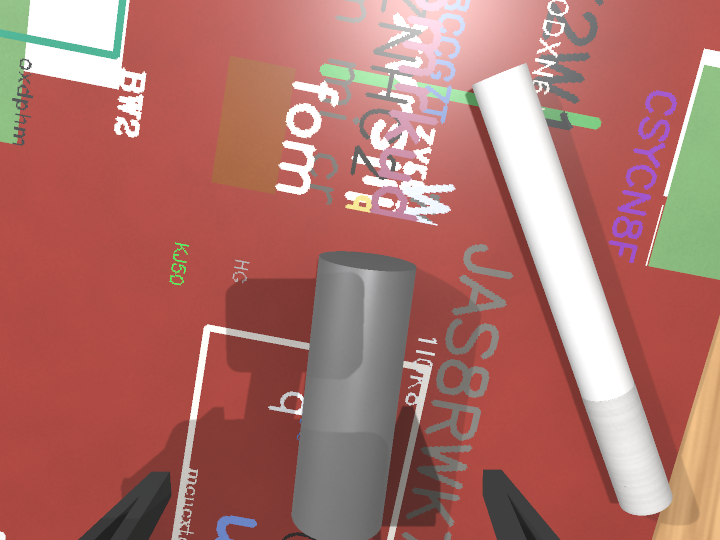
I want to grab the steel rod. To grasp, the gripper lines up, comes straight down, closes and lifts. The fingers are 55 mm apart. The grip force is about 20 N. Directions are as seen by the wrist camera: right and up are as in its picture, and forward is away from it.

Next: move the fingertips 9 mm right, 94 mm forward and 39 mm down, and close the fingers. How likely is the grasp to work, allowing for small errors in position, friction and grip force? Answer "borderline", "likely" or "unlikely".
borderline
